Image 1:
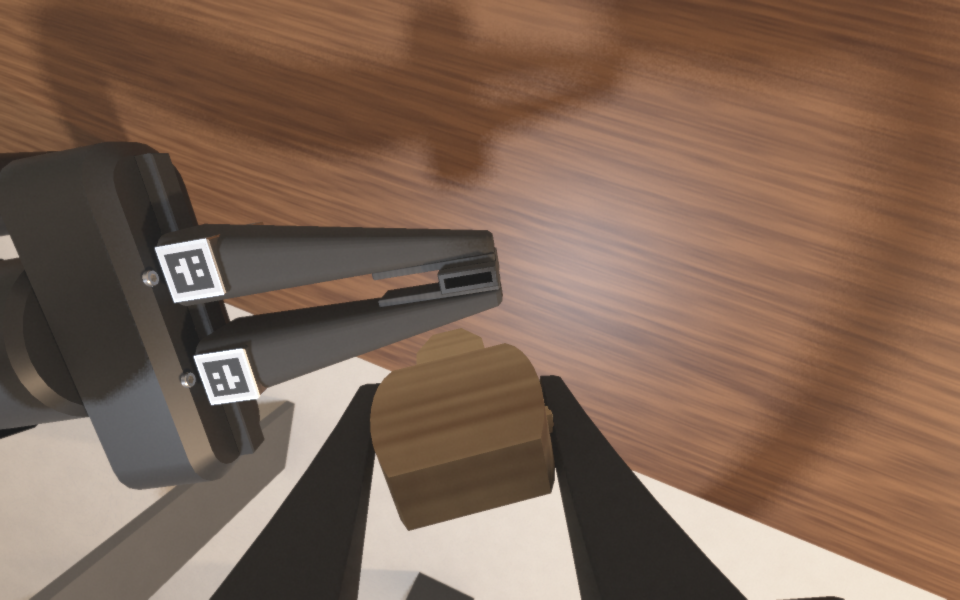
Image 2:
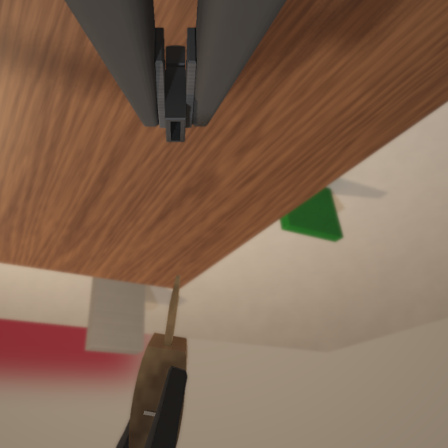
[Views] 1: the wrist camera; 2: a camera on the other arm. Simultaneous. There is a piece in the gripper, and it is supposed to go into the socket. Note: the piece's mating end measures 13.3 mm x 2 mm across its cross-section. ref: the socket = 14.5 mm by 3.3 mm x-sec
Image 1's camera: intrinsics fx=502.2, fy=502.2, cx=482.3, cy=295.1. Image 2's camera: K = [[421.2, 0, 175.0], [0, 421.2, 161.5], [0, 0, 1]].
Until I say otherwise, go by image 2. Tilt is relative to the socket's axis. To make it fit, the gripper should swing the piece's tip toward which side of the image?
Left
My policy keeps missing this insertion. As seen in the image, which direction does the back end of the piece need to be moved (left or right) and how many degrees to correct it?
Right, 8.8 degrees
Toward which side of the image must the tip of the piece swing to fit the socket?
Left
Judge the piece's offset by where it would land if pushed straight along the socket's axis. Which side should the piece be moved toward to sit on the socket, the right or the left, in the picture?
left
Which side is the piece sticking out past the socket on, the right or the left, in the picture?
right
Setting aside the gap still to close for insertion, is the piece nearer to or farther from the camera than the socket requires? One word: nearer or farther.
nearer
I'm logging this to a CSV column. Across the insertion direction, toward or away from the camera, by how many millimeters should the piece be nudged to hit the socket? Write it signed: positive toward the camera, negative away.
-1.3
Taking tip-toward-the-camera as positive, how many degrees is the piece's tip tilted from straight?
8.8 degrees
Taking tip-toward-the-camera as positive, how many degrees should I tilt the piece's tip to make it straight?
-8.8 degrees
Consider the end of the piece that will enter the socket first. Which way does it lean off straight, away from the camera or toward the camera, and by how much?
Toward the camera, 8.8°
